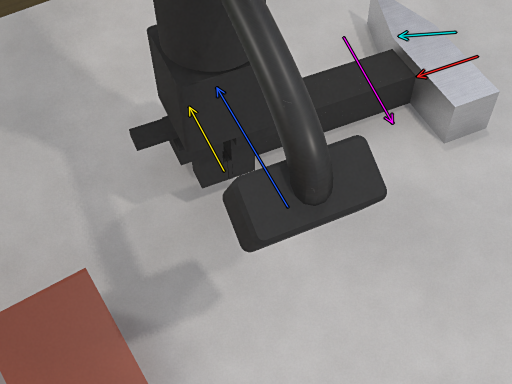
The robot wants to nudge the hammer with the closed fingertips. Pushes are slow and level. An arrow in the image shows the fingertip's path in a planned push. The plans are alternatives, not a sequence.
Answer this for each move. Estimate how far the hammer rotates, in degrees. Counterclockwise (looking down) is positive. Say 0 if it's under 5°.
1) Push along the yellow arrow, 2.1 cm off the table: -17
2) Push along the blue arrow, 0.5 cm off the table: -31
